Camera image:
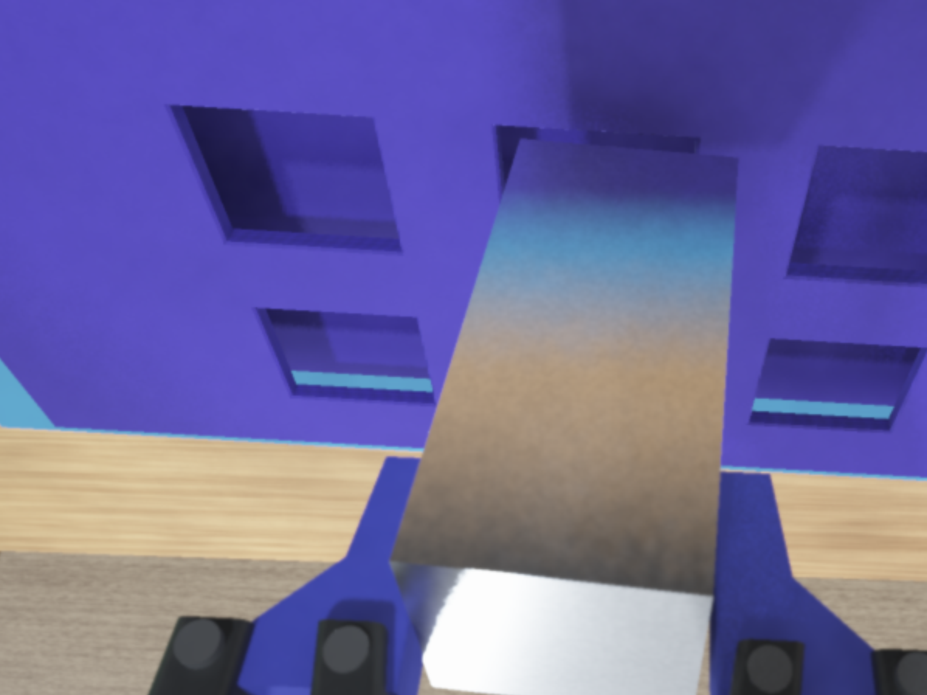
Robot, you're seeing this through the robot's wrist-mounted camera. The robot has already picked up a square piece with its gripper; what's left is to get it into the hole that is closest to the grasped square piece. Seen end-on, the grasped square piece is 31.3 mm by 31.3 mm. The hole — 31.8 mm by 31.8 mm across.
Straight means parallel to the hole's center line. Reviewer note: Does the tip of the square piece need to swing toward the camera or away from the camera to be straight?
The tip needs to swing 4° toward the camera.
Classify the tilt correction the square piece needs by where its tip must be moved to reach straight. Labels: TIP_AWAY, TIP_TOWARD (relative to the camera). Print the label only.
TIP_TOWARD
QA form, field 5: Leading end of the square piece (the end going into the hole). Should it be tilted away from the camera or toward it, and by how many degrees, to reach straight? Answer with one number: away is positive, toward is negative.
-4°
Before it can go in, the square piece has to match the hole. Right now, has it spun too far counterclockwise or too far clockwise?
counterclockwise
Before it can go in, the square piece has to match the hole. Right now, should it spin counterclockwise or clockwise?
clockwise
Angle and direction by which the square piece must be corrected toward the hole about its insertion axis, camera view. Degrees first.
2° clockwise
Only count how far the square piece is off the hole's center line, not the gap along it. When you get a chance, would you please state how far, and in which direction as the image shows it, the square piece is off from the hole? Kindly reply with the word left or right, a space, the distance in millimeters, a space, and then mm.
right 5.5 mm
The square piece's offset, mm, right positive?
5.5 mm
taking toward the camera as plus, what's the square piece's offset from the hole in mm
+8.9 mm
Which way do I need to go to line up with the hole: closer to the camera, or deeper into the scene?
Deeper into the scene.
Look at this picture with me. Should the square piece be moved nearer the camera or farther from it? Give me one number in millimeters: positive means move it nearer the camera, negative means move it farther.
-8.9 mm
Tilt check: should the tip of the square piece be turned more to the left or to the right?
left
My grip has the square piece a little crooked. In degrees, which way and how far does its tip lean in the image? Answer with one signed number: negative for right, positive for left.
-4°
